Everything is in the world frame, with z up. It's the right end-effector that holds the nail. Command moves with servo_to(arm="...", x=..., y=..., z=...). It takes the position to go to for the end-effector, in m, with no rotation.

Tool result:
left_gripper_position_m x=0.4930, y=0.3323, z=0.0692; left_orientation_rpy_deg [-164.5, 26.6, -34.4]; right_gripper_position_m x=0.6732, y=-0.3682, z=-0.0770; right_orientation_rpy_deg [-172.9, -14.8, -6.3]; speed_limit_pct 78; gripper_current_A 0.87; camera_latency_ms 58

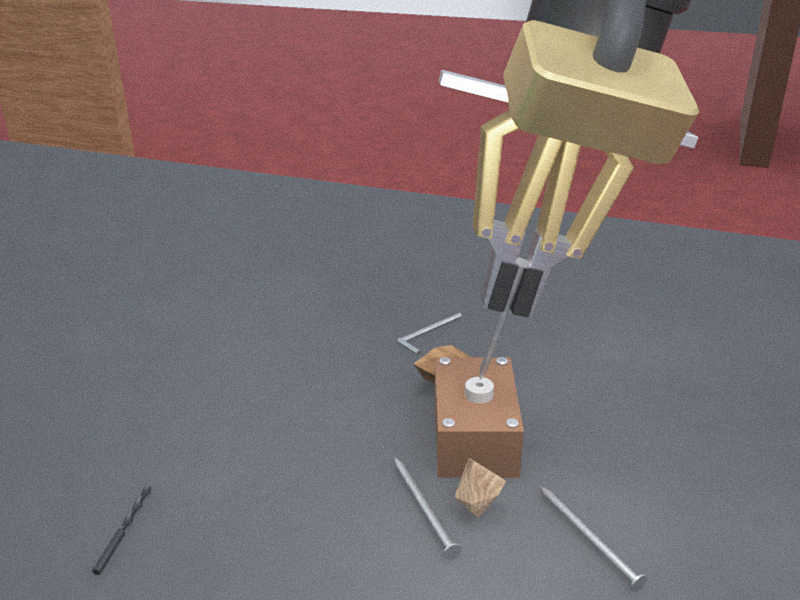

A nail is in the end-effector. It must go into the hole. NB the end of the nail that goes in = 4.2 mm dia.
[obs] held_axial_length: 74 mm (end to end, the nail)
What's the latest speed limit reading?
78%

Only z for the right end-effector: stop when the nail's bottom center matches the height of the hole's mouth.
servo_to(arm="right", x=0.6732, y=-0.3682, z=-0.0802)
